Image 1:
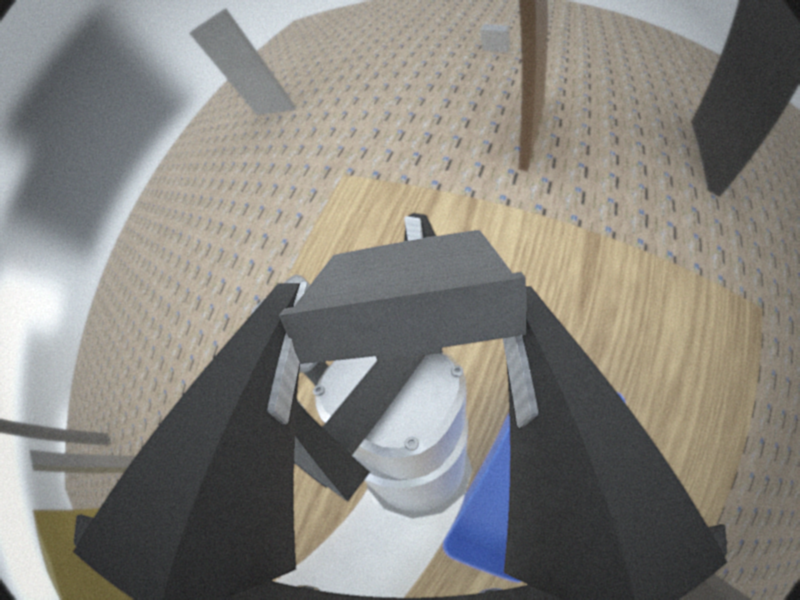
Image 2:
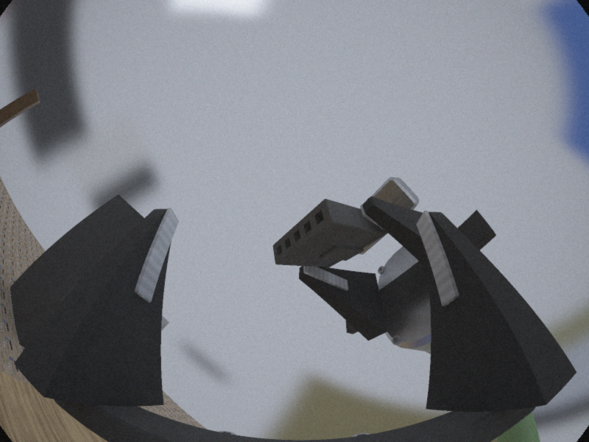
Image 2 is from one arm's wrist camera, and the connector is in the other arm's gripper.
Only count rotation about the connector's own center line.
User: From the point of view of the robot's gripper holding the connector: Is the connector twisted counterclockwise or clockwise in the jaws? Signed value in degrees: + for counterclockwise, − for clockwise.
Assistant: 12
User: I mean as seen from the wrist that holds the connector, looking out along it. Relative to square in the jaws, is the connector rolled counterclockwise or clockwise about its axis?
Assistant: Counterclockwise
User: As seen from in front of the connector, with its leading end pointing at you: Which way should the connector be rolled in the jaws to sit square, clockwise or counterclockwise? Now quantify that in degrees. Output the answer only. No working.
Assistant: 12° counterclockwise
